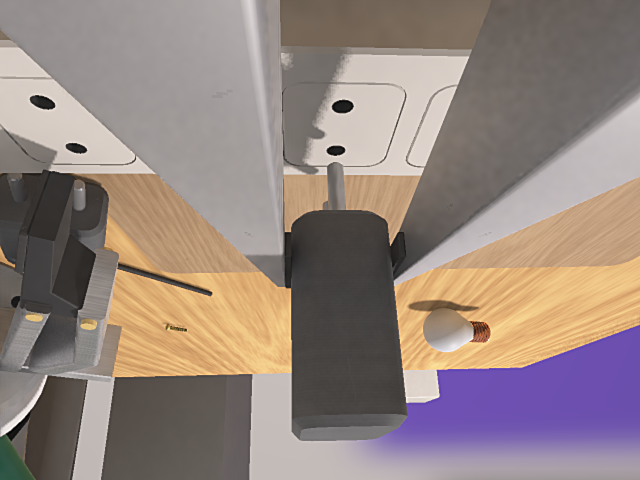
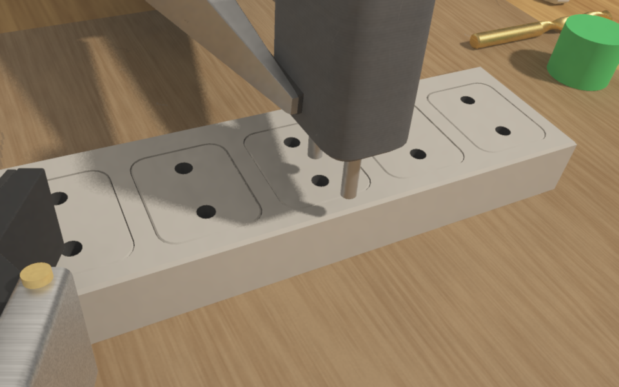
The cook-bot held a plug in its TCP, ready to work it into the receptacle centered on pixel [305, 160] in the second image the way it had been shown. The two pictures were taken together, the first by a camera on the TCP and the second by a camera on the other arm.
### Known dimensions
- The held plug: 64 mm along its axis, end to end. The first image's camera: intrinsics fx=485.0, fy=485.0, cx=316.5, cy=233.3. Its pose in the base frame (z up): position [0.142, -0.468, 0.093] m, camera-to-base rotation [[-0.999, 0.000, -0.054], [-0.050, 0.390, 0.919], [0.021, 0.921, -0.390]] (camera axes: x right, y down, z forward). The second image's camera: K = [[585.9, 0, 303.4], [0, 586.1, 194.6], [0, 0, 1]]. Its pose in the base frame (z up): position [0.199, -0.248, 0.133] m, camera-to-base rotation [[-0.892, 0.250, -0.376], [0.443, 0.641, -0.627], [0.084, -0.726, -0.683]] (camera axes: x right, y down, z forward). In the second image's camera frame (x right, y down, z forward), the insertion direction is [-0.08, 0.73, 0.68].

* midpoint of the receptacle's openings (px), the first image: (339, 130)
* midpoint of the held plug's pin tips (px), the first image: (332, 185)
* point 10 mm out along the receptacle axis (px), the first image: (340, 164)
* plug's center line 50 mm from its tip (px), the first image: (340, 368)
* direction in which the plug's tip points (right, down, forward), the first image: [-0.03, -0.89, 0.45]
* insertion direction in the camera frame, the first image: [-0.02, -0.92, 0.39]
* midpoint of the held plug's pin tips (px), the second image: (330, 174)
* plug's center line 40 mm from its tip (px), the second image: (345, 37)
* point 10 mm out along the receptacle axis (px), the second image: (308, 134)
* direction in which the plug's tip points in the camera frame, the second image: [-0.05, 0.77, 0.64]
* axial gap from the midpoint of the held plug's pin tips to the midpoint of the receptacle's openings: 7.5 mm
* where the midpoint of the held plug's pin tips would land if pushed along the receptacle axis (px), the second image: (327, 194)
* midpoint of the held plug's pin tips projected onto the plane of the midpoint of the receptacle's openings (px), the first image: (331, 162)
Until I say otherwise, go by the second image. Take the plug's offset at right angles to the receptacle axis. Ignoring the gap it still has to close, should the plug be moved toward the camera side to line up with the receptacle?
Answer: No
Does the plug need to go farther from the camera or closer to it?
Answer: Farther from the camera, by 13.6 mm.
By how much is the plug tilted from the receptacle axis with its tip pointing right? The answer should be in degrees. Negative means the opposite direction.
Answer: 2
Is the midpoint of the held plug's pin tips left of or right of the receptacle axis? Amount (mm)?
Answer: right, 7.7 mm
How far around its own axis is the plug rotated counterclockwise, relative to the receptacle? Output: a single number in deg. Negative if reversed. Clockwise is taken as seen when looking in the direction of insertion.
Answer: 0
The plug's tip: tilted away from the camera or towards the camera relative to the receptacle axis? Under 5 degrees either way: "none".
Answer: none
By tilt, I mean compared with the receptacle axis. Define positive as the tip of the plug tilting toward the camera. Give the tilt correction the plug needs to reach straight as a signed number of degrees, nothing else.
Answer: -3
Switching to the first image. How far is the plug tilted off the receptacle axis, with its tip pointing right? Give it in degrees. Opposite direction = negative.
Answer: 0
